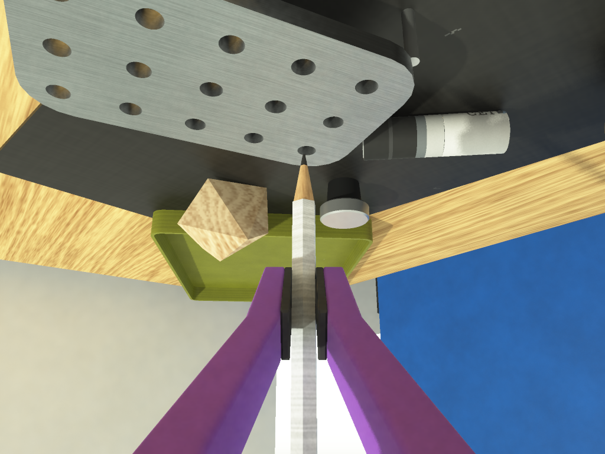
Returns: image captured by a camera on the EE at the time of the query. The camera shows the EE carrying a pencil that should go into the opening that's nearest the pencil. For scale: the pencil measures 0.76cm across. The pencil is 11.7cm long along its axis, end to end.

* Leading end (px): [303, 154]
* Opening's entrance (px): [303, 67]
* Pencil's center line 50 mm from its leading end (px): [303, 312]
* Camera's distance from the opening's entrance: 17.0 cm
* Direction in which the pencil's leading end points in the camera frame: [0.00, -0.94, 0.35]
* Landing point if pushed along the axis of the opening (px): [303, 68]
